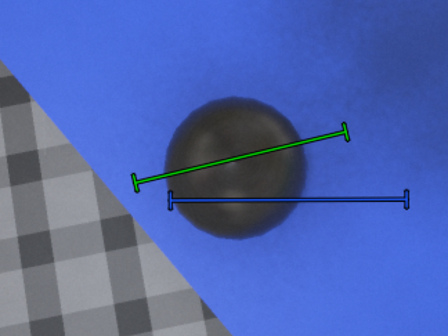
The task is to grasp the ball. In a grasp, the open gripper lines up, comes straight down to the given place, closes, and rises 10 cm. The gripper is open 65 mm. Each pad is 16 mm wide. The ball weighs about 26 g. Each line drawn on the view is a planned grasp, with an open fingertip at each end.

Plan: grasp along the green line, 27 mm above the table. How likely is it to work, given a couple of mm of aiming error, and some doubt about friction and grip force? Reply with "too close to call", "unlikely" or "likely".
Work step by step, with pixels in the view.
Open fingertips: [135, 182] and [345, 131]
Way in: clear.
The fingers overlap it by 17 mm from their tips.
Width at the pads: 41 mm
Once gripped, the pads press on it about 10° from head-on.
Weight: about 26 g
Center of mass: [235, 168], 2 mm horizontally from the middle of where it's gripped
The pads can hold that.
Answer: likely
